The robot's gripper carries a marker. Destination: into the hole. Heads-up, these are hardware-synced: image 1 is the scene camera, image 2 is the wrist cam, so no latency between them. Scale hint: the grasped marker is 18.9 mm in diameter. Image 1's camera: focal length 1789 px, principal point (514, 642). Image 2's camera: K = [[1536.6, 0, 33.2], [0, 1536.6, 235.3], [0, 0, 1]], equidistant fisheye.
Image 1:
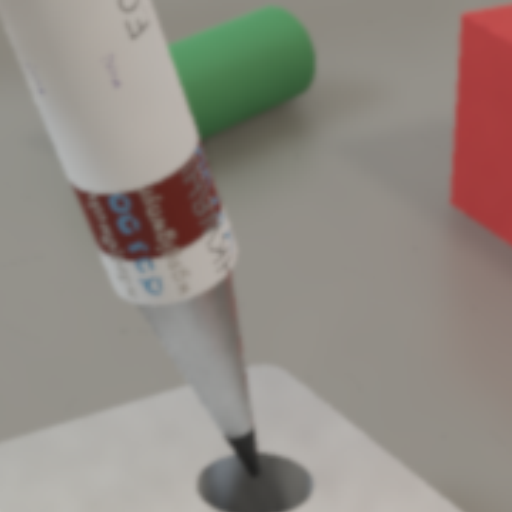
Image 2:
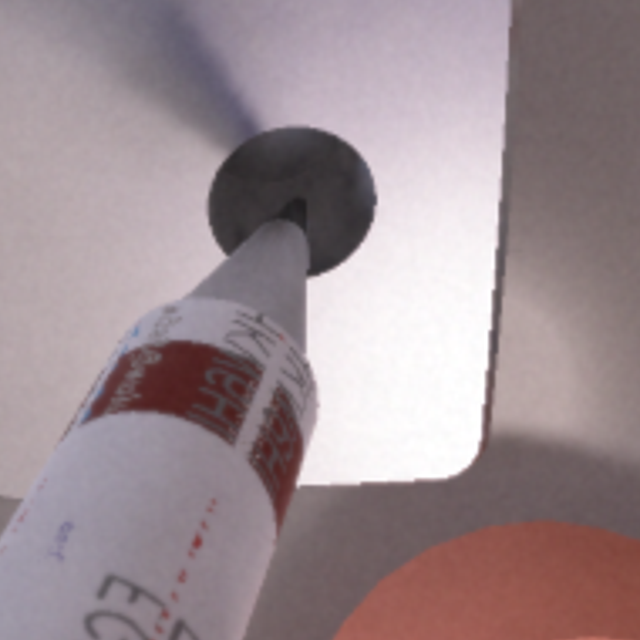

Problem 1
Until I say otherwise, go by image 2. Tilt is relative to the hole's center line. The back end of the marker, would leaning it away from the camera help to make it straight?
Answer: Yes

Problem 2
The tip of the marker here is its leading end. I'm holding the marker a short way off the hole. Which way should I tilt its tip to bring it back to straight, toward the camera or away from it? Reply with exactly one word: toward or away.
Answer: toward

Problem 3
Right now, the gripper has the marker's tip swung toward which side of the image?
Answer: Right

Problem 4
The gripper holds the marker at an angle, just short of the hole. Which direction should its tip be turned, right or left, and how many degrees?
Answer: Left, 16 degrees

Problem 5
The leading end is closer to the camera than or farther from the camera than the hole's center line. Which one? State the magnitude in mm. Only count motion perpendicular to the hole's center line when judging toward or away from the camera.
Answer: Closer, 0.6 mm

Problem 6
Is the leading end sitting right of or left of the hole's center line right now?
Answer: Right

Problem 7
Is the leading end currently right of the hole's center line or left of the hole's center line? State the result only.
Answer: Right
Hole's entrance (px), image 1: (255, 484)
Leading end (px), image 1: (255, 473)
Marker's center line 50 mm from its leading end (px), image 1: (158, 221)
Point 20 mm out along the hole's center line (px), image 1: (253, 378)
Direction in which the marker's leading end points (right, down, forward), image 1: [0.17, 0.66, 0.73]
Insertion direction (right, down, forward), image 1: [-0.08, 0.78, 0.63]
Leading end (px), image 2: (298, 204)
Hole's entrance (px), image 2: (292, 205)
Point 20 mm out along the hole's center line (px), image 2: (315, 290)
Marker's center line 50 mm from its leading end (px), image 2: (191, 440)
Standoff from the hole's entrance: 1.5 mm
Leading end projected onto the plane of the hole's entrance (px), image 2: (297, 199)
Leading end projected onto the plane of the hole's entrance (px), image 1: (255, 481)
